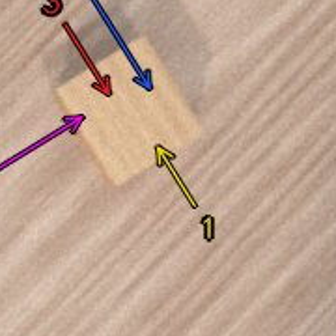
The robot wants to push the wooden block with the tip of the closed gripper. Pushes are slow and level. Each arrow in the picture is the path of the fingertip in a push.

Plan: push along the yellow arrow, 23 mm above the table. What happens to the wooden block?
It slides along with almost no turn.
